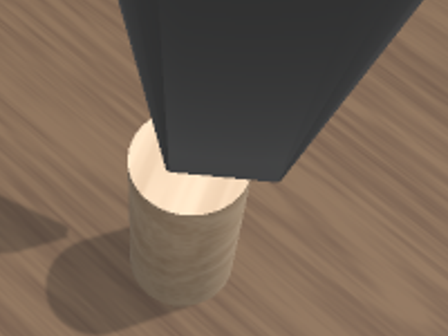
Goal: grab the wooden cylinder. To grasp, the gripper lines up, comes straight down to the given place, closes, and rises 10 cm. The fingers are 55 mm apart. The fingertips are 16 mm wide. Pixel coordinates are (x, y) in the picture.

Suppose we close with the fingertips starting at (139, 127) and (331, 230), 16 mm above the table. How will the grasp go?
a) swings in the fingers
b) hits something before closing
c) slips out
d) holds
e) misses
c
